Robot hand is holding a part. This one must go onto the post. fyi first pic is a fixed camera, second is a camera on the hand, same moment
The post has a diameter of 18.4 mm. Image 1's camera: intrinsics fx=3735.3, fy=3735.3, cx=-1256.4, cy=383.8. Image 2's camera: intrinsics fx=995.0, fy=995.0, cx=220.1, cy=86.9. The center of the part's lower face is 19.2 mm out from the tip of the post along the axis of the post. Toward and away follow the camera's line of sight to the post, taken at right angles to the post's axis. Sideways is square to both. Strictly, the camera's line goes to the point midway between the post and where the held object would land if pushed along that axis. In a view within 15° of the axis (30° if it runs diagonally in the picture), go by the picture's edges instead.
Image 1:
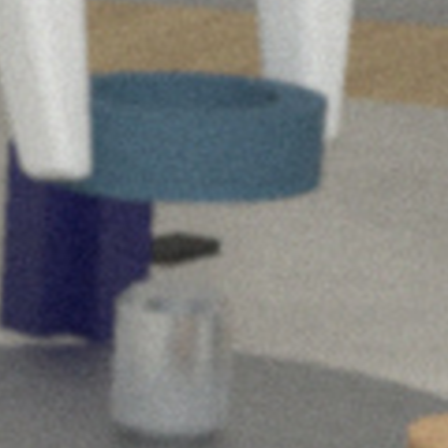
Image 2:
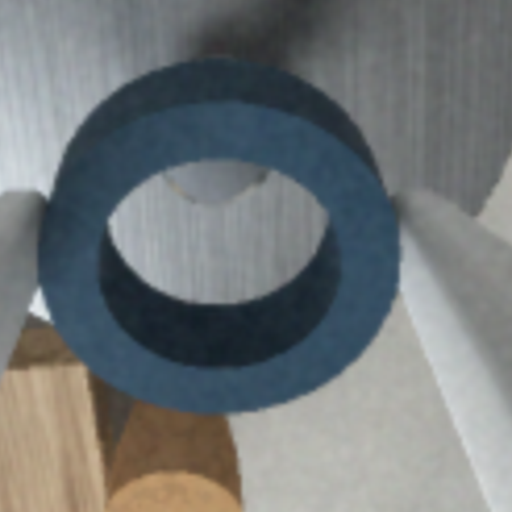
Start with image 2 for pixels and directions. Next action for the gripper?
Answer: It's lined up and straight, so push it straight on.
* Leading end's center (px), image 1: [178, 177]
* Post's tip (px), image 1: [176, 290]
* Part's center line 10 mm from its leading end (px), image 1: [182, 118]
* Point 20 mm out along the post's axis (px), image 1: [184, 174]
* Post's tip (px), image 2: [214, 160]
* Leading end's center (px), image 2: [218, 211]
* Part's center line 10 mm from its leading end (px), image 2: [219, 250]
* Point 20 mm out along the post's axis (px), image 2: [214, 226]
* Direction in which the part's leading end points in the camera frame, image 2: [-0.02, -0.38, 0.92]
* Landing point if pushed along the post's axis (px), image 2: [217, 149]
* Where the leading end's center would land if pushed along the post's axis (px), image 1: [170, 288]
